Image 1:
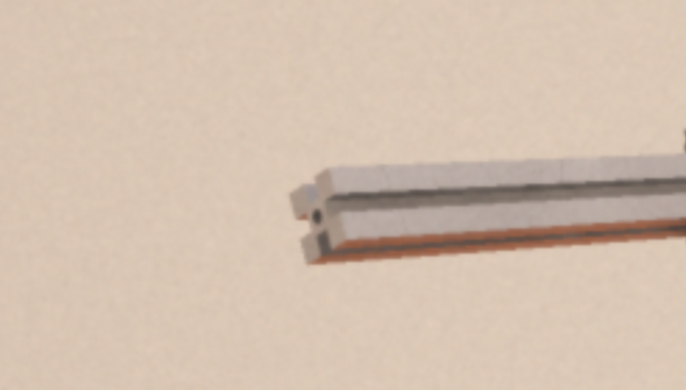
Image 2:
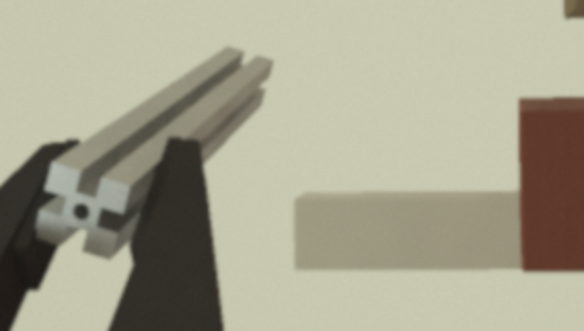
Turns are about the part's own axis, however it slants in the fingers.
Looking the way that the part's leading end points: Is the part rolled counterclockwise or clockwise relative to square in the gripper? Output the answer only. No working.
clockwise

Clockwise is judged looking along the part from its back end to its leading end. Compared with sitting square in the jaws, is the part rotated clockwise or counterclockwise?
clockwise

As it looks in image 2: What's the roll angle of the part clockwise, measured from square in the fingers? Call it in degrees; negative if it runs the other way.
18

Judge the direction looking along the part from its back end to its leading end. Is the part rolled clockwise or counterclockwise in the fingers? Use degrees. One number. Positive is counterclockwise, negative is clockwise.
-18
